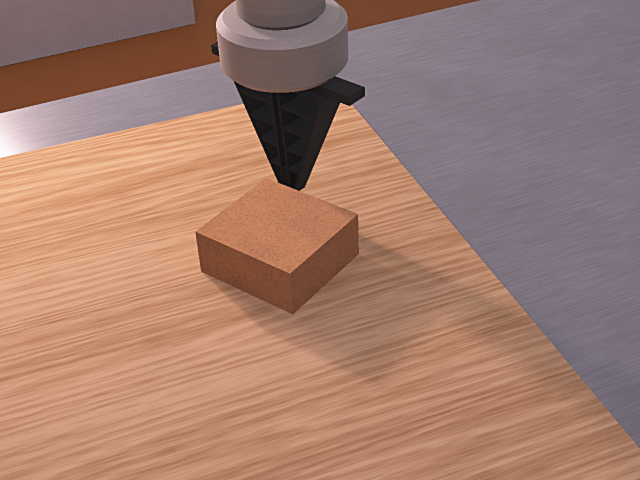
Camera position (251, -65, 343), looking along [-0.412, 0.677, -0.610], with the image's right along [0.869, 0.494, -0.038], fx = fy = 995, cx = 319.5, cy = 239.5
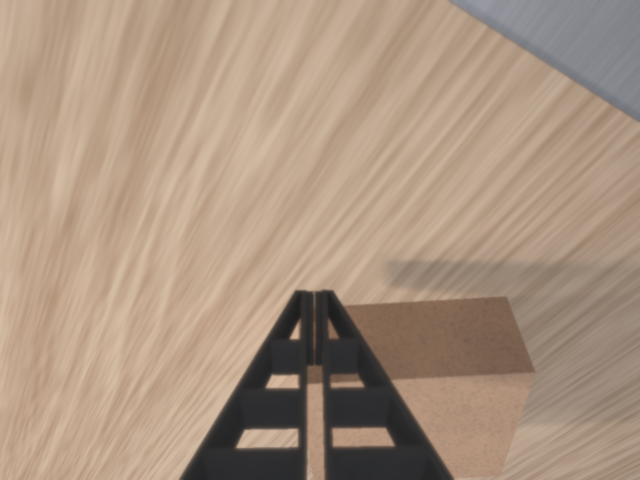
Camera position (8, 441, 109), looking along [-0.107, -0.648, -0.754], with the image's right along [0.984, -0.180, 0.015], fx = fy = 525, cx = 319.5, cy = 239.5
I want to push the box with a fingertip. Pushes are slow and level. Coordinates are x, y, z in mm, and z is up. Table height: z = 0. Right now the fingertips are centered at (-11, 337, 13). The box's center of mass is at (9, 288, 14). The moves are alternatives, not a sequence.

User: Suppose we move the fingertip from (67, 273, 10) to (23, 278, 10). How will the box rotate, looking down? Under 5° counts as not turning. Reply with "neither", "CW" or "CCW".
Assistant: CW

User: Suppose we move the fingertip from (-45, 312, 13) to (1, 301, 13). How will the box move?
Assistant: It slides, and turns clockwise by about 15° (seen from above).

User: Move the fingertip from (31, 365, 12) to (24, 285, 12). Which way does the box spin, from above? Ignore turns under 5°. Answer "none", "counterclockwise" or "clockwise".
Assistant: clockwise
